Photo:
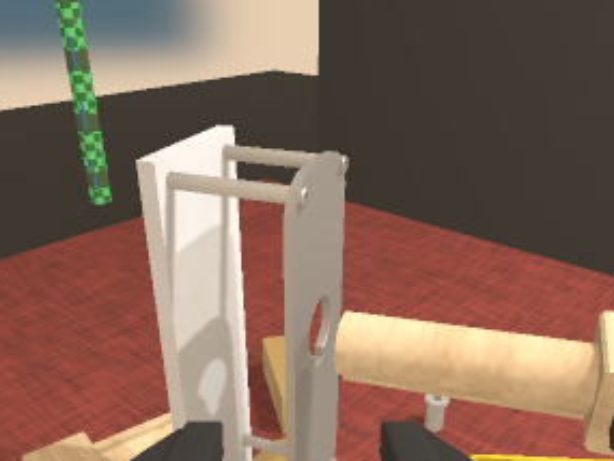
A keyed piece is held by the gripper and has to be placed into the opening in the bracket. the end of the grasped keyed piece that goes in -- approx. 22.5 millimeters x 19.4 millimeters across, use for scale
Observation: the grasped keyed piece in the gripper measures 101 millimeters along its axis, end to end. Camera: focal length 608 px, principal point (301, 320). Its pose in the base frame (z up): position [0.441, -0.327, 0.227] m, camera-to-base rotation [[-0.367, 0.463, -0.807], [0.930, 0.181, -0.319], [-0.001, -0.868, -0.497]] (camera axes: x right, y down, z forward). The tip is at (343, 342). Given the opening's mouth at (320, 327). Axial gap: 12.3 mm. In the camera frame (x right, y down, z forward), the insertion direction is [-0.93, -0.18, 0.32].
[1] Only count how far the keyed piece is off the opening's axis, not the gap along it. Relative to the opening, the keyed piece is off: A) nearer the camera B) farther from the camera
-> A

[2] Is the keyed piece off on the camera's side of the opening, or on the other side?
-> the camera's side

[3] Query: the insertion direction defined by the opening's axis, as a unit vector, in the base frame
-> [0.00, -1.00, 0.00]

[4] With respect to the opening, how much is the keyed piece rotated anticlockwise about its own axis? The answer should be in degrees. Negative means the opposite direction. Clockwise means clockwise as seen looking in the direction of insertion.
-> 6

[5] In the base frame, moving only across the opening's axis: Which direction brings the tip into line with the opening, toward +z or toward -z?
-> -z

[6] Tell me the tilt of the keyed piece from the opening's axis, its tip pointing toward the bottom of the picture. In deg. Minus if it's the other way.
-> 3

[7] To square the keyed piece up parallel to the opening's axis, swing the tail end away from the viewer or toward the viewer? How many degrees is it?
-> toward, 1°

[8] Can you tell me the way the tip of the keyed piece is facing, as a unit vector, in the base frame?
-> [0.04, -1.00, -0.04]
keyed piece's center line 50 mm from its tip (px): (515, 367)
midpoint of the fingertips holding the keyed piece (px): (608, 385)
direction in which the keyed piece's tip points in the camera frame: [-0.94, -0.13, 0.31]
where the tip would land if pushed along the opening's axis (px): (306, 334)
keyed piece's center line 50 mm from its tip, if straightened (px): (513, 377)
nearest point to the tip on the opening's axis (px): (355, 334)
